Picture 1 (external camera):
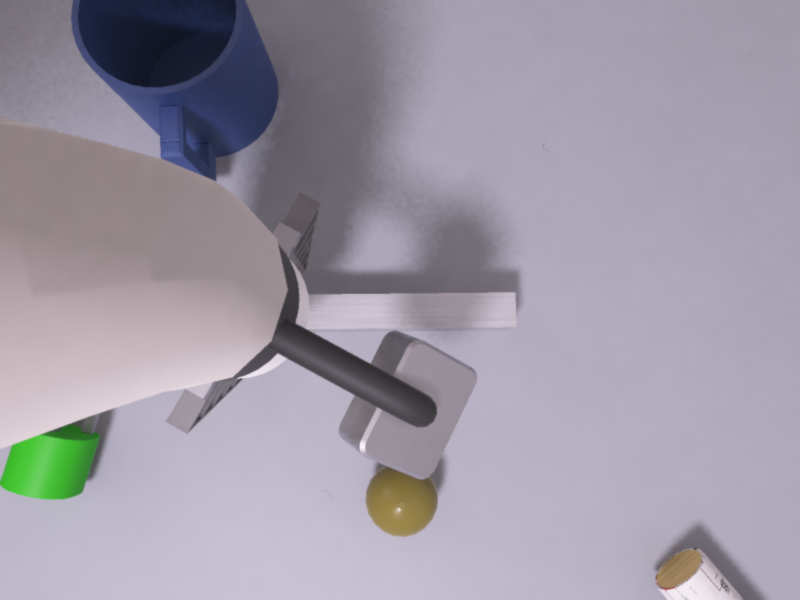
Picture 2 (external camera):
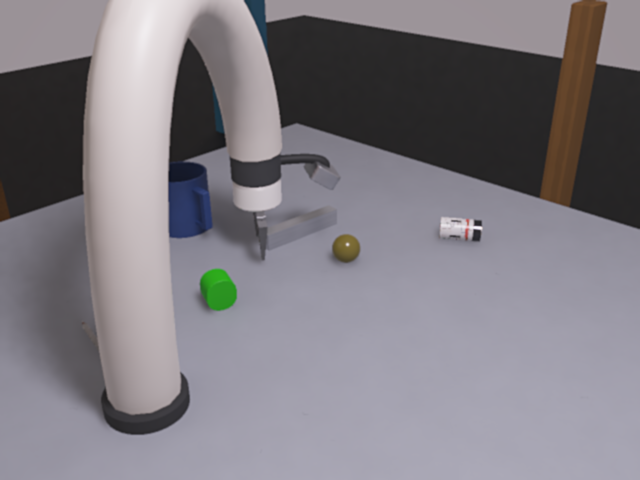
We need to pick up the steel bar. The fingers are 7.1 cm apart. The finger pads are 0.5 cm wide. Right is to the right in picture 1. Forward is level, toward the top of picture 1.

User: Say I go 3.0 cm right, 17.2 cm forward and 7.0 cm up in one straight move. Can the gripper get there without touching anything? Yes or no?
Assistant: Yes
